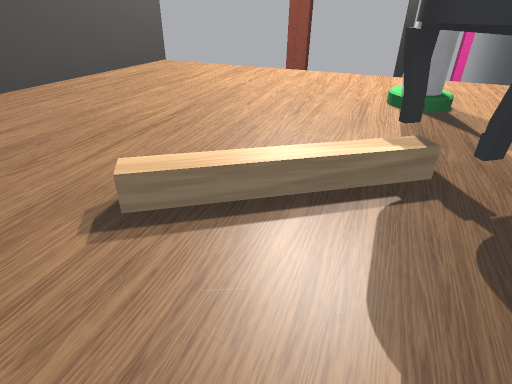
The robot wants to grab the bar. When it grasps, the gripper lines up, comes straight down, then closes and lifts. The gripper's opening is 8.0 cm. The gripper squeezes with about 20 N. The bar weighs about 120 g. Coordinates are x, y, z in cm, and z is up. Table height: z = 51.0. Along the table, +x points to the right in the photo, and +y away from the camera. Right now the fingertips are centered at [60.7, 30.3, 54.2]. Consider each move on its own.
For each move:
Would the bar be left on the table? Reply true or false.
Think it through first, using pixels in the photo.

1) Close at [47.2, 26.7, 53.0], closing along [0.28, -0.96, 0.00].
Open fingertips: [270, 147] and [309, 190]
Their height above the table: 2.0 cm
Way in: clear.
The fingers overlap it by 1.0 cm from their tips.
Width at the pads: 2.7 cm
Once gripped, the pads press on it head-on.
Weight: about 120 g
Center of mass: [288, 169], 0.2 cm horizontally from the middle of where it's gripped
The pads can hold that.
Answer: false

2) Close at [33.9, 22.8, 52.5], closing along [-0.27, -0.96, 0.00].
Open fingertips: [44, 227] and [129, 169]
Their height above the table: 1.5 cm
Way in: clear.
The fingers overlap it by 1.5 cm from their tips.
They only catch its edge, so the first finger pushes it aside.
Answer: true
